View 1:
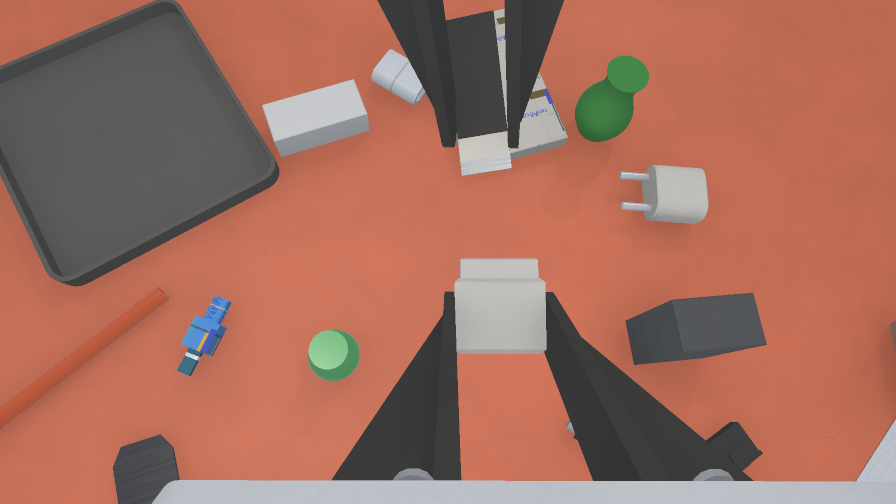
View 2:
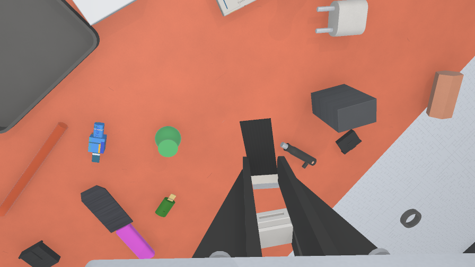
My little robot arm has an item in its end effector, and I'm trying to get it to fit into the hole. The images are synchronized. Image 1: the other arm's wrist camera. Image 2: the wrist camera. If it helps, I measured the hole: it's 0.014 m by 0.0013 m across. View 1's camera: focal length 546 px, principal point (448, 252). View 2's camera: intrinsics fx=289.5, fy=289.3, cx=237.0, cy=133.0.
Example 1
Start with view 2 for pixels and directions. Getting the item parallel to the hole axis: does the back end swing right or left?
right

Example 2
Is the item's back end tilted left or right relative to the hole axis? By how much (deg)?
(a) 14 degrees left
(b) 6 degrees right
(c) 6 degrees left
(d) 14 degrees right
c

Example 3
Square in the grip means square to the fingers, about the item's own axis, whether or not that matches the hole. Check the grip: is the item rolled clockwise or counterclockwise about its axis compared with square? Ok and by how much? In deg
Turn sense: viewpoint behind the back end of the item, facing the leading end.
5 degrees clockwise

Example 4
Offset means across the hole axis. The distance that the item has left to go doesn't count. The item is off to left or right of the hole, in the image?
Left

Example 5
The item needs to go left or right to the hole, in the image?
Right

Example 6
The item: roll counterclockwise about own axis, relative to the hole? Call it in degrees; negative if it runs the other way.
-13

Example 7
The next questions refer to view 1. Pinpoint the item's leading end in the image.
(486, 172)

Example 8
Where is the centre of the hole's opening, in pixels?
(498, 259)

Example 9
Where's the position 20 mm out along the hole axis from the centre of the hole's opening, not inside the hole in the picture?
(497, 184)

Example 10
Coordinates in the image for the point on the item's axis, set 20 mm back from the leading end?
(478, 99)

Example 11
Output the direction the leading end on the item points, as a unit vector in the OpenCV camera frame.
[0.10, 0.99, -0.10]

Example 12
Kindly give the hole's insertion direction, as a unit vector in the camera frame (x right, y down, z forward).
[0.00, 0.99, -0.11]

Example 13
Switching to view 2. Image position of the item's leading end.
(266, 188)

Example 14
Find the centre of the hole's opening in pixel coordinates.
(271, 215)

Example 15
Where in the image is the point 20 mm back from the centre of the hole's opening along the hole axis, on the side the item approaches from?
(271, 191)

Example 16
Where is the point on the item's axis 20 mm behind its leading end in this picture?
(261, 160)

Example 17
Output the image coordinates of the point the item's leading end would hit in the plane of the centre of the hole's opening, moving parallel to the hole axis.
(266, 216)

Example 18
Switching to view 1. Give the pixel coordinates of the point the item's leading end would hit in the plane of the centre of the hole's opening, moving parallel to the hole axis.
(487, 259)
